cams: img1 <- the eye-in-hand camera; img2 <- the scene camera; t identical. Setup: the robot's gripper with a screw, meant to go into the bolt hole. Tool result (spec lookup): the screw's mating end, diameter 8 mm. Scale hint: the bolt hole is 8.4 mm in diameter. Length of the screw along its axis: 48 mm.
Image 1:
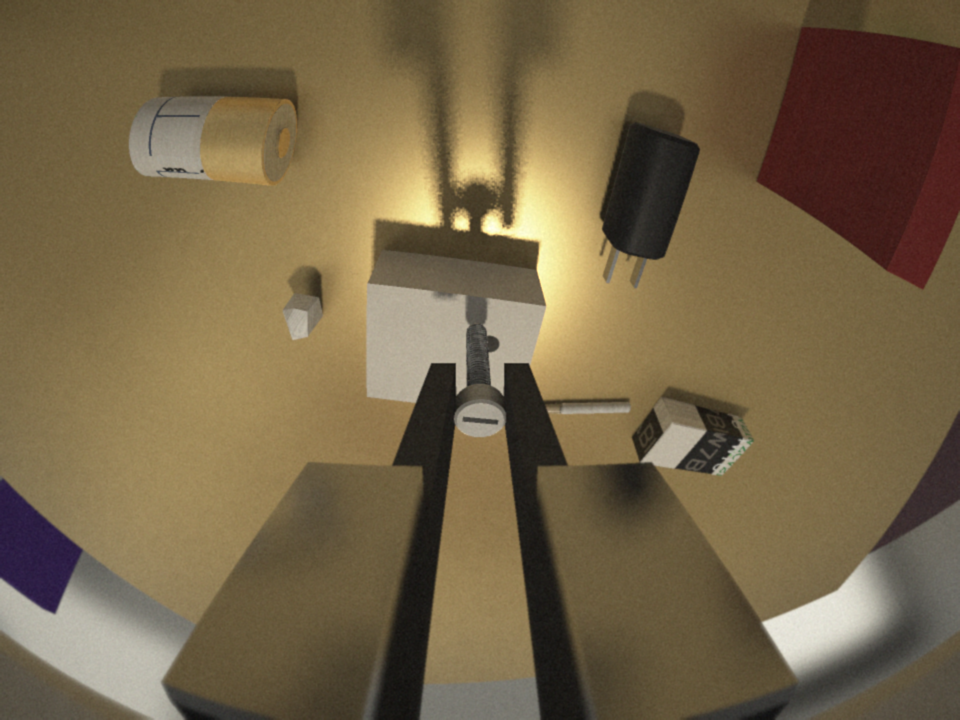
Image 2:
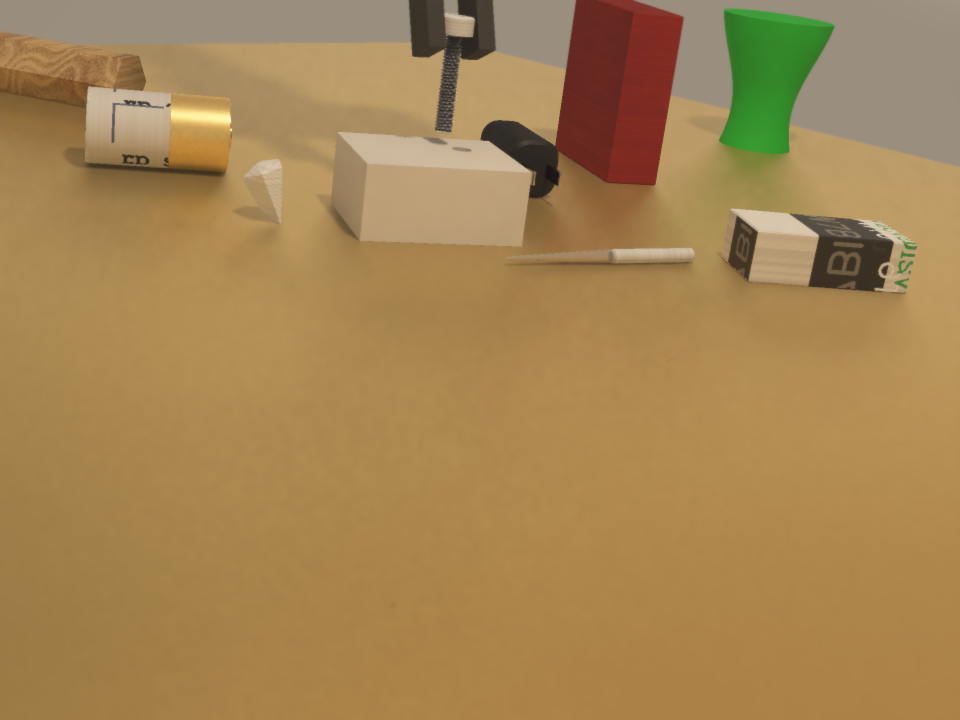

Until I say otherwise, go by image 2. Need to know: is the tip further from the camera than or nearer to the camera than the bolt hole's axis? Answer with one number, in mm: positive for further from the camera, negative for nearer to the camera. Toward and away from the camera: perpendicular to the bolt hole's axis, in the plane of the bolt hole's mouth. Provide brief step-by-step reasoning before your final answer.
Image 2: tip at (443, 131), bolt hole at (461, 149)
Image 1: tip at (476, 331), bolt hole at (489, 344)
Let g be the gap along the axis, d the offset away from image 2's camera, and s the offset to the right in image 2
s ≈ -8.7 mm
In image 2 it looks 6.3 mm out along the axis: 0.98 g + 0.2 d = 6.3
In image 1 it looks -4.8 mm out along the axis: 0.59 g - 0.71 d + 0.39 s = -4.8
Solving: g = 5.2 mm, d = 6.3 mm
Answer: 6.3
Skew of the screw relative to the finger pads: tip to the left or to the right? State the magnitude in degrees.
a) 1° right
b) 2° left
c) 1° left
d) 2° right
b
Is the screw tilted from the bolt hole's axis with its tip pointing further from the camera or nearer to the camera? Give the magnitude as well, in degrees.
Nearer, 3°
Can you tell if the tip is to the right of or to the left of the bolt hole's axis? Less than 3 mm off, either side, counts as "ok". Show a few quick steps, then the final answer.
Tip at (443, 131), bolt hole at (461, 149)
Gap along the axis ≈ 5.2 mm
Pushed straight in, it lands at (441, 144)
Its miss has a component of 20.7 px to the left
Scale that way ≈ 2.37 px/mm
Offset = 20.7 / 2.37 = 8.7 mm
Answer: Left
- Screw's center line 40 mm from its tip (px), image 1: (479, 402)
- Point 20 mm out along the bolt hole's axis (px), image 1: (490, 376)
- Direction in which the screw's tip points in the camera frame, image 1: [-0.03, -0.58, 0.81]
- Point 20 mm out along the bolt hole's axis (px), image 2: (467, 102)
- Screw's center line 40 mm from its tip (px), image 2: (454, 35)
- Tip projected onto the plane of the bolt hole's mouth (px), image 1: (476, 324)
